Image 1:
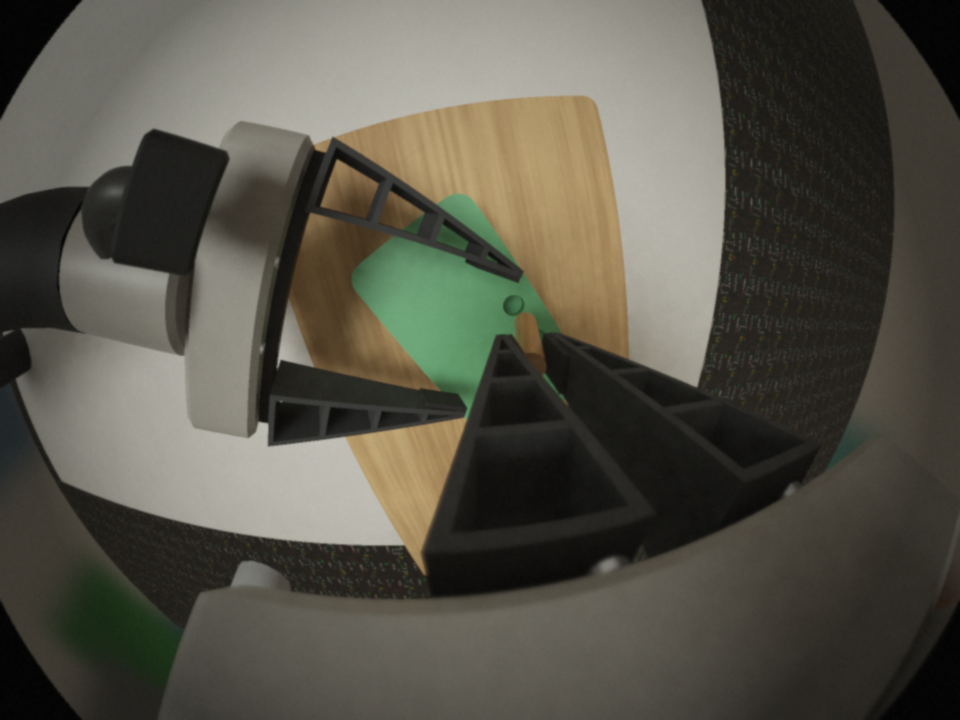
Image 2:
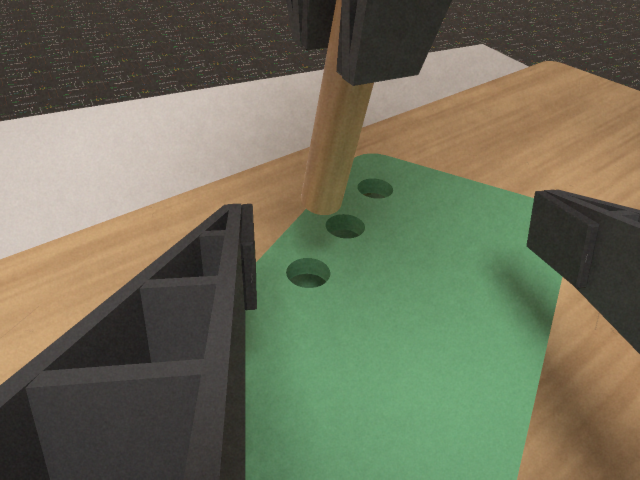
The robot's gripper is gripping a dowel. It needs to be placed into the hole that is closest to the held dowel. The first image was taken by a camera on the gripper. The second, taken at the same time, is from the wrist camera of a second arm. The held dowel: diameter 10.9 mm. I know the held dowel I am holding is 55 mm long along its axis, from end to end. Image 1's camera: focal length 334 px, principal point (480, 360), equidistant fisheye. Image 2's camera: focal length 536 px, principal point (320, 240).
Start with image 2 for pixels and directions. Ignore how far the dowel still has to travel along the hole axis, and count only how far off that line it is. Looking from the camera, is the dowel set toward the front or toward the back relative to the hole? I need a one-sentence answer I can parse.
It is set toward the back.
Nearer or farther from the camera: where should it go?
nearer
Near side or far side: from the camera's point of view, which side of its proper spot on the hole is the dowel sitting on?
Far side
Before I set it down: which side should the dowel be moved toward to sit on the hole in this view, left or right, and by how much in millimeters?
Left, 2.5 millimeters
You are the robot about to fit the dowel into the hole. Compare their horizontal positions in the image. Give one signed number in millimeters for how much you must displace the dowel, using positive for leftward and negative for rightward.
+2.5 mm
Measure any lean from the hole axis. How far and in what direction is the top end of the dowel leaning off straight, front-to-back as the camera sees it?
10° toward the camera
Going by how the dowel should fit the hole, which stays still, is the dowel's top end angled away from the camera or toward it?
The top end is angled 10 degrees toward the camera.
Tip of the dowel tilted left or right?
Left
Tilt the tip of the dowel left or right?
Right
